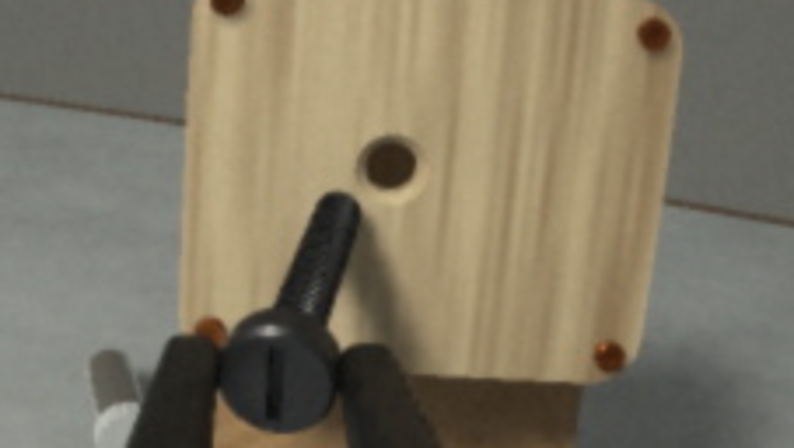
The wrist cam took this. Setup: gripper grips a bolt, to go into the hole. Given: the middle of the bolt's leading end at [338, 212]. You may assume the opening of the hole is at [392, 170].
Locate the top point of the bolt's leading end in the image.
[338, 190]
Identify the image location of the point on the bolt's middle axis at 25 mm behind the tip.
[314, 277]
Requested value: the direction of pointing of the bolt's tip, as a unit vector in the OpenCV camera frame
[0.15, -0.40, 0.90]
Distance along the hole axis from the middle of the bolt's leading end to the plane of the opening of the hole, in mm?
Can't tell exactly from nearly end-on: roughly 0 to 19 mm. A side view would help.
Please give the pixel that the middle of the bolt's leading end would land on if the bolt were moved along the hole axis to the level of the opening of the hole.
[338, 206]
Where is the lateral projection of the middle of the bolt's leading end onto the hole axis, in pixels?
[393, 175]
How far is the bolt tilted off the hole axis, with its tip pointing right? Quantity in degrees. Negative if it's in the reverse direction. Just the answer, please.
9.1
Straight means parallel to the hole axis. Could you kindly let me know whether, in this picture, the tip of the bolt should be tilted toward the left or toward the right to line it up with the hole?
The tip should be tilted toward the left.
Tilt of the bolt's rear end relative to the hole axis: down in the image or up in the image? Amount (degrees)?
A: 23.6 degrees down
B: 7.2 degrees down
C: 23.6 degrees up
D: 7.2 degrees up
B
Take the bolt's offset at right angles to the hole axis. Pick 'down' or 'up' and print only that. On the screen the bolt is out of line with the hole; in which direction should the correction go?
up
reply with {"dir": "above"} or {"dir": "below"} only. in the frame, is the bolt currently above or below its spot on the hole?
{"dir": "below"}
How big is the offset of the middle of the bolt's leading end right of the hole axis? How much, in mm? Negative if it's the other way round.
-9
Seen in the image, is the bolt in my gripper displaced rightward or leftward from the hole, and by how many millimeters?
Leftward, 9 mm
